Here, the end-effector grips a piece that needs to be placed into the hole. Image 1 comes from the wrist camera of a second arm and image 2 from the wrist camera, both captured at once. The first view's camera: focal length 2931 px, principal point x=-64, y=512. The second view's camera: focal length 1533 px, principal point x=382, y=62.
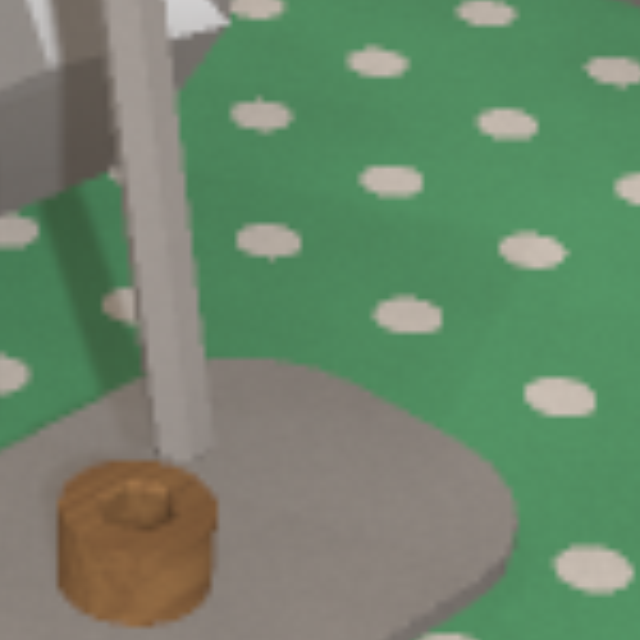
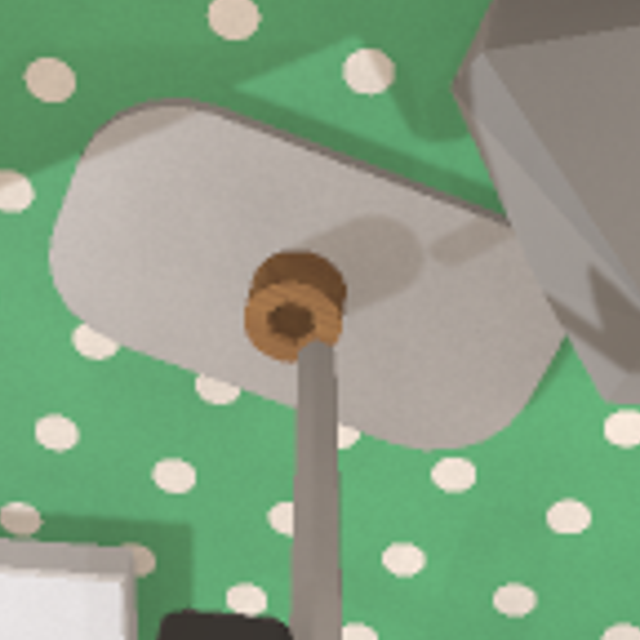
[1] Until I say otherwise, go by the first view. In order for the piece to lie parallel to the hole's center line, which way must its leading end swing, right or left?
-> Left
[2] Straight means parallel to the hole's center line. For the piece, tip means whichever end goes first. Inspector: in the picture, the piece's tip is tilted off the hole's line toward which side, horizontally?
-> Right
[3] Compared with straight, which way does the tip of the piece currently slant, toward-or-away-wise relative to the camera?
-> Toward the camera
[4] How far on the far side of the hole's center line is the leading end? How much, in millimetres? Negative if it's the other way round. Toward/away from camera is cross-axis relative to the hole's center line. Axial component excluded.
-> 2.3
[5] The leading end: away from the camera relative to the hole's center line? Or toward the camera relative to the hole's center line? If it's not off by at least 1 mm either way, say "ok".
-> Away
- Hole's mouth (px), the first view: x=138, y=504
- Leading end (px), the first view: x=183, y=450
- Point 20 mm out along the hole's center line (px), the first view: x=151, y=264
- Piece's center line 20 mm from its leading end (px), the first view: x=152, y=186
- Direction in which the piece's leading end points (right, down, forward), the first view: [0.14, 0.89, 0.43]
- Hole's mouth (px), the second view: x=292, y=323
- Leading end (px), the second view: x=317, y=357
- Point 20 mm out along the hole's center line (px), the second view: x=270, y=440
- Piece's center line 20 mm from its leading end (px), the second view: x=317, y=444
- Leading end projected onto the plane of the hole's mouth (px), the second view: x=320, y=338
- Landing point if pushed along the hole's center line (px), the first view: x=180, y=488
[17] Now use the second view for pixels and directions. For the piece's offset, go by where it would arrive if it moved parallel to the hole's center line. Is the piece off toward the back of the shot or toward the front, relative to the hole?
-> Toward the back
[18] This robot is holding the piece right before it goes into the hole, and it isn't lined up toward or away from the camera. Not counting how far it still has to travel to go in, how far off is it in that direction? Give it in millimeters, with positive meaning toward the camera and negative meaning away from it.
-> -1.5 mm
